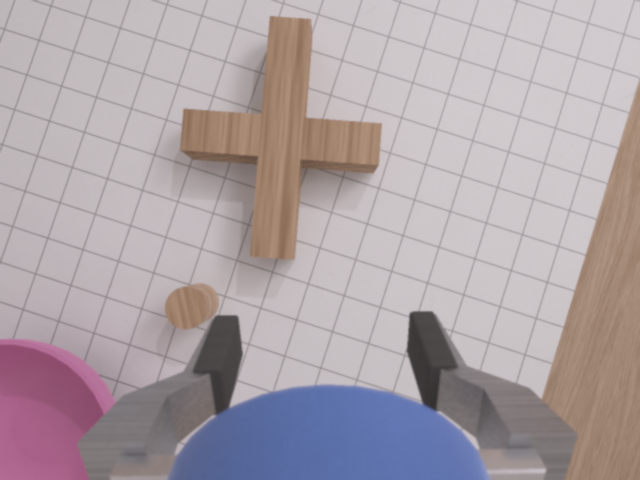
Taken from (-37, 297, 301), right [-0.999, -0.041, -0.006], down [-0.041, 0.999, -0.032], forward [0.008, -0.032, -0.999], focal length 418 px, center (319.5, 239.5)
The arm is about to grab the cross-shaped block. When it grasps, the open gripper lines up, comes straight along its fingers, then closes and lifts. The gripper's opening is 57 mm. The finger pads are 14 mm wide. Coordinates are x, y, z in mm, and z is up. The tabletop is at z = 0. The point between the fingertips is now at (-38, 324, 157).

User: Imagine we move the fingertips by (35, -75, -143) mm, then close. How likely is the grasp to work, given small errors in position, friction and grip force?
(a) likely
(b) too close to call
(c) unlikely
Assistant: a

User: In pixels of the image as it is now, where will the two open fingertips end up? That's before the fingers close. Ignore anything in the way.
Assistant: (236, 182) and (318, 181)
